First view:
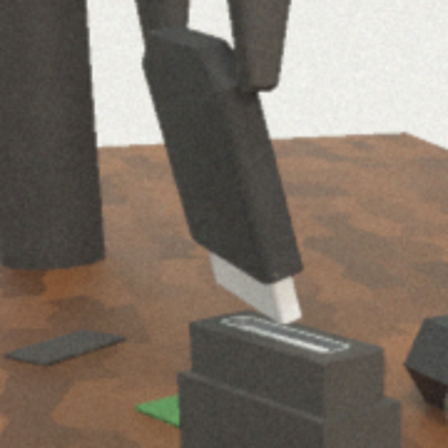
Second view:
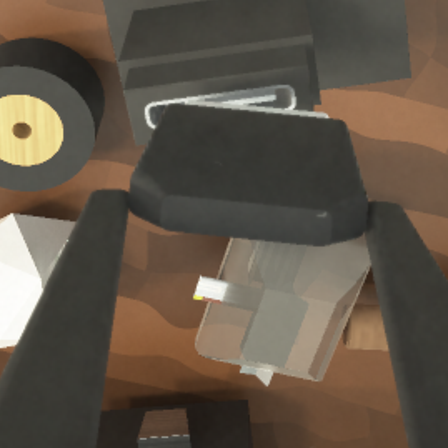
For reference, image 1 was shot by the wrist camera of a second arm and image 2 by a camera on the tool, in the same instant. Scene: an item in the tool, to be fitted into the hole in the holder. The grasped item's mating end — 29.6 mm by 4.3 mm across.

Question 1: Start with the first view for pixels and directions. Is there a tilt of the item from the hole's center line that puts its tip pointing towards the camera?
No
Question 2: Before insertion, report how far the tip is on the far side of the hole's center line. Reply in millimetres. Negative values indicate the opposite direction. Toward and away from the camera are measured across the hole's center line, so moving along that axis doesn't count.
6.1
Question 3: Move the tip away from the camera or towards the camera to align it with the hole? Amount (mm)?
6.1 mm towards
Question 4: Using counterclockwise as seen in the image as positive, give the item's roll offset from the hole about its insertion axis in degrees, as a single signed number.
-13
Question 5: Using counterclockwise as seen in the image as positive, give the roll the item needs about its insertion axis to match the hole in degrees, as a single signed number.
13
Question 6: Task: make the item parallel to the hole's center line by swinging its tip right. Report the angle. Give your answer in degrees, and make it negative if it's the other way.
-12
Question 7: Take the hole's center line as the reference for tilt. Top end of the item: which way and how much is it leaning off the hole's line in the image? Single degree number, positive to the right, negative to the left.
-12°
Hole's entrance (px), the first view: (283, 333)
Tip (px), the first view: (257, 299)
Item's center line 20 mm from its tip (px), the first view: (230, 198)
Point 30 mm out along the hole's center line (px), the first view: (277, 166)
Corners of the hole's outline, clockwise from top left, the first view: (221, 321), (243, 316), (348, 346), (326, 352)
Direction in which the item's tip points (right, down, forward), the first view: [0.20, 0.88, 0.43]
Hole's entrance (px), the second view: (220, 106)
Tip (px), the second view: (256, 116)
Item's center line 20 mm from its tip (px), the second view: (252, 149)
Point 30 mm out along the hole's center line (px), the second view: (216, 198)
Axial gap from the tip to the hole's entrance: 5.0 mm
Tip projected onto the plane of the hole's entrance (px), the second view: (255, 103)
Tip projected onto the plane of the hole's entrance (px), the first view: (258, 325)
